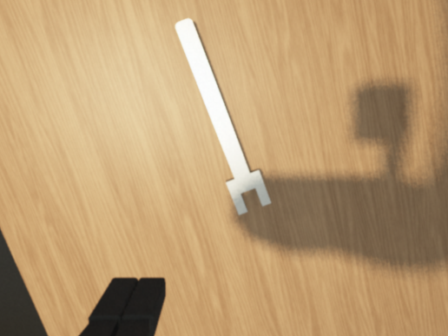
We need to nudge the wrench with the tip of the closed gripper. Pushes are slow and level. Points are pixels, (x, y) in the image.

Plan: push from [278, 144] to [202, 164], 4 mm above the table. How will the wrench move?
It slides, and turns clockwise by about 30° (seen from above).

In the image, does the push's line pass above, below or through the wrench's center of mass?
Below it

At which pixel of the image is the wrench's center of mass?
[224, 128]

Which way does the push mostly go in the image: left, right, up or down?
left
